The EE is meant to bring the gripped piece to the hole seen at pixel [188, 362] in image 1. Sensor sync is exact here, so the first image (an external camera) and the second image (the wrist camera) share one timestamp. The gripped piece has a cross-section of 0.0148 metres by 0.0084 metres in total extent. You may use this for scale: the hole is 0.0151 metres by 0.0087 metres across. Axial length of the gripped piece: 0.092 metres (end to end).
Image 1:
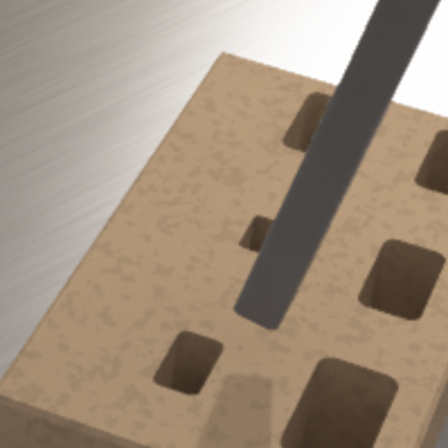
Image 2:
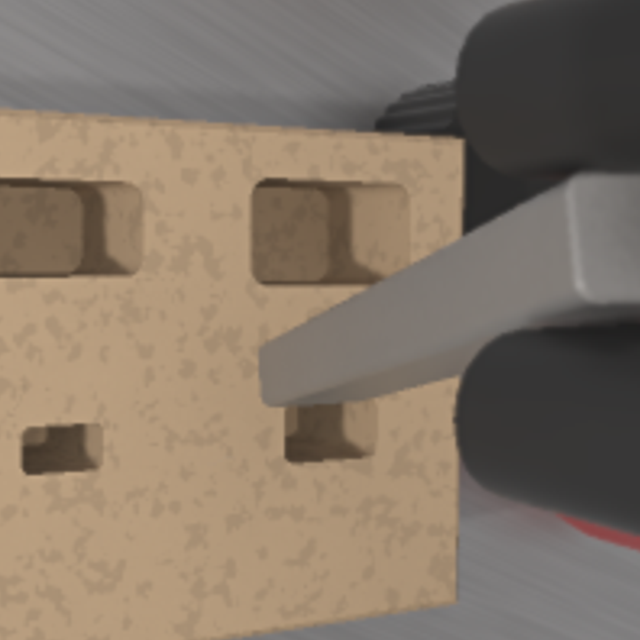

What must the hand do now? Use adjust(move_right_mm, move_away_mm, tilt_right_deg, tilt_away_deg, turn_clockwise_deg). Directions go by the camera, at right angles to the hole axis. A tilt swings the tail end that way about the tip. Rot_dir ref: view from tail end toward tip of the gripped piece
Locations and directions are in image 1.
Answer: adjust(-11.2, -6.1, -14, -10, 1)
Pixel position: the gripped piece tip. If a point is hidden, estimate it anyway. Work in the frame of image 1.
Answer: [263, 304]
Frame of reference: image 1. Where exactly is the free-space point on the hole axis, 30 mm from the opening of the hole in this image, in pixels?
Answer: [207, 232]
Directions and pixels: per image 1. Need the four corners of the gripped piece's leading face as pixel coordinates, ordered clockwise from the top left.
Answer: [253, 275], [296, 296], [275, 334], [230, 312]
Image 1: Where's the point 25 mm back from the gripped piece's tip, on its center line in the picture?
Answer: [321, 185]
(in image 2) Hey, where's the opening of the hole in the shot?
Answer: [331, 430]
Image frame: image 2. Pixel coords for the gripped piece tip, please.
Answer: [313, 372]
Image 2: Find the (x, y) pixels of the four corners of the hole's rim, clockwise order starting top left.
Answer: [284, 402], [377, 396], [377, 456], [283, 464]
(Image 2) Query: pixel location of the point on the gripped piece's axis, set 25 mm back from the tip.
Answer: [370, 351]
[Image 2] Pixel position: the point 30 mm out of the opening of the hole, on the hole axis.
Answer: [449, 460]
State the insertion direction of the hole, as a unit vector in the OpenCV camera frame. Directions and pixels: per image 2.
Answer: [-0.52, -0.05, 0.85]
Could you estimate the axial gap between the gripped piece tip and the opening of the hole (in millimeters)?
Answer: 10.8
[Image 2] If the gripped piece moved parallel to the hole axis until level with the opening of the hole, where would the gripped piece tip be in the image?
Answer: [277, 365]
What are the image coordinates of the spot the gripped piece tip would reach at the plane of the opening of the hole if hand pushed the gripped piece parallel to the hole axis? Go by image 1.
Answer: [255, 348]
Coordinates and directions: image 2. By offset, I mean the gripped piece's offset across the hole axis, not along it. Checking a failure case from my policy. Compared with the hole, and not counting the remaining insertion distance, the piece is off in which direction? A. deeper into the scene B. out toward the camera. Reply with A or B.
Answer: B
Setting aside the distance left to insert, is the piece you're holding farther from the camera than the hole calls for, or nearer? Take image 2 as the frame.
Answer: Nearer
